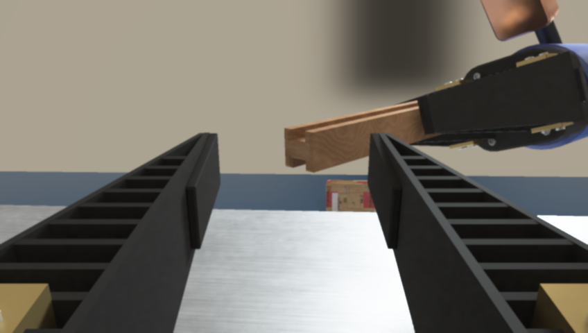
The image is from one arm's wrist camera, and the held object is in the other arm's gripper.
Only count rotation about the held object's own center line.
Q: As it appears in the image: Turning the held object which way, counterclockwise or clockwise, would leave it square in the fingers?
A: Counterclockwise
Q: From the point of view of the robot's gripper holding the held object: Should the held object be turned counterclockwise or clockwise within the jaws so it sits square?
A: Clockwise
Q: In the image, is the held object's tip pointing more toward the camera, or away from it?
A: Toward
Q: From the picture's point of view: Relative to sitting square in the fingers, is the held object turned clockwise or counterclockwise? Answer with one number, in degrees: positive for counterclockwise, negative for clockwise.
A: -18
